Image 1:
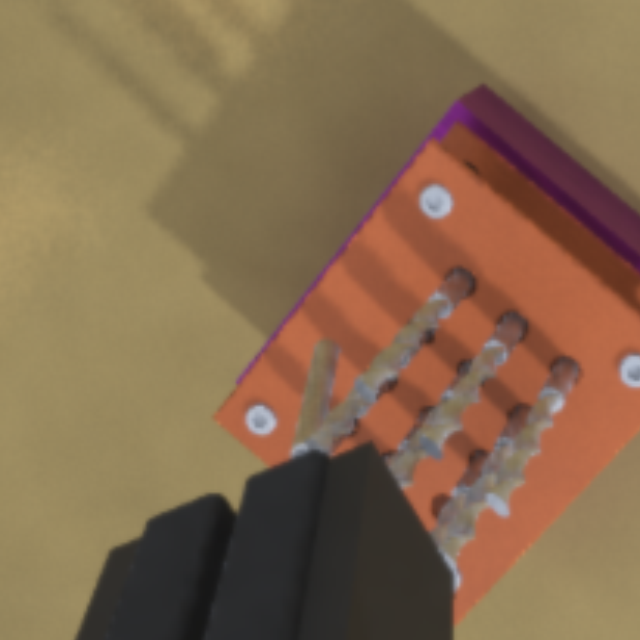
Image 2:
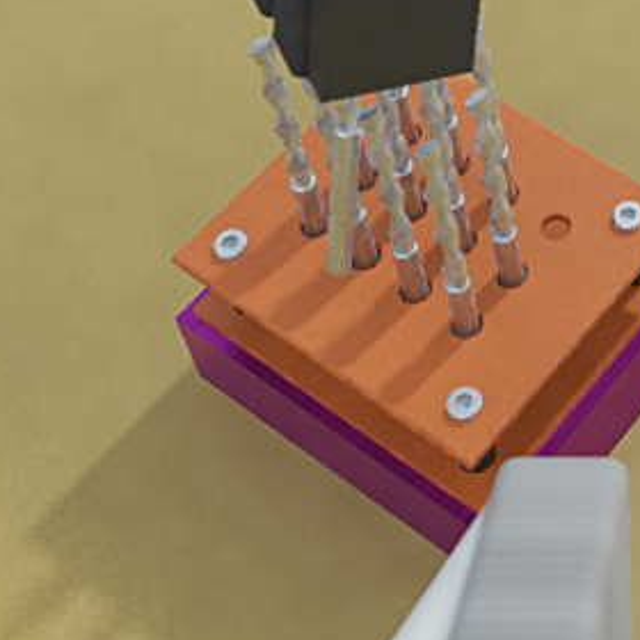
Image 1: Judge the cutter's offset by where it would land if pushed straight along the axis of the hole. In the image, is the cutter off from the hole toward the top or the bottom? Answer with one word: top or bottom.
top
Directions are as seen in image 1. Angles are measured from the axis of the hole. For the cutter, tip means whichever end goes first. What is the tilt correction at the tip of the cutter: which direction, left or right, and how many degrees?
Right, 13°
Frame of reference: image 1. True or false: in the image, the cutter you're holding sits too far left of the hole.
True
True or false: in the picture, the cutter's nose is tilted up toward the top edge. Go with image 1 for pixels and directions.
True
